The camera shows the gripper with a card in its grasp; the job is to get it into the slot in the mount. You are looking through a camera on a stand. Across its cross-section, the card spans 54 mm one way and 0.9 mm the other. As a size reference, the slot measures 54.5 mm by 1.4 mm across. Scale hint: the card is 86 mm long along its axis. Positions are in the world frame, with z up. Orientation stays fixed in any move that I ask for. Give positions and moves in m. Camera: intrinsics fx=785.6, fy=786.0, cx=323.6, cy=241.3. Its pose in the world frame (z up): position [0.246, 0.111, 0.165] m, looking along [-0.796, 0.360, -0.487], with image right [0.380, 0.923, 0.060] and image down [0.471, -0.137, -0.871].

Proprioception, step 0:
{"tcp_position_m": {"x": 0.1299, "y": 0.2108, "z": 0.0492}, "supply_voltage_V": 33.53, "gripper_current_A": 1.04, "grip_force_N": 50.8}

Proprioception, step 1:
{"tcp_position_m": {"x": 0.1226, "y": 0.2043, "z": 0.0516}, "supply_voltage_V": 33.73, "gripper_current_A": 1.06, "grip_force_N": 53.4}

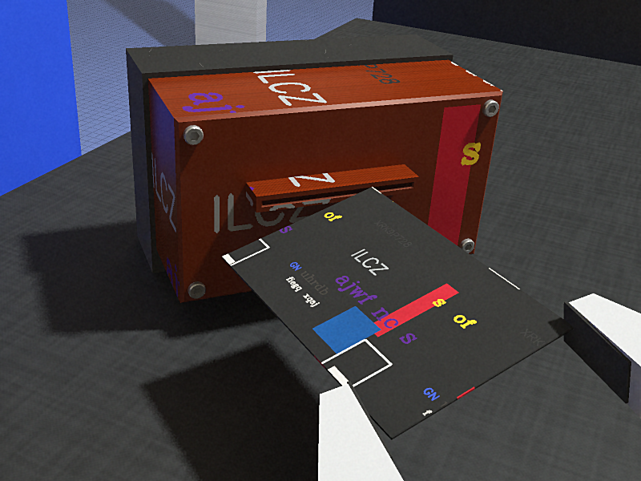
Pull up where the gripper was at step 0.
{"x": 0.1299, "y": 0.2108, "z": 0.0492}
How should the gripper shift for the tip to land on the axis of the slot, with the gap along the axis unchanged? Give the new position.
{"x": 0.1226, "y": 0.2248, "z": 0.0509}
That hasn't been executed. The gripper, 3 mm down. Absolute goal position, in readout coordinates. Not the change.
{"x": 0.1226, "y": 0.2043, "z": 0.0486}
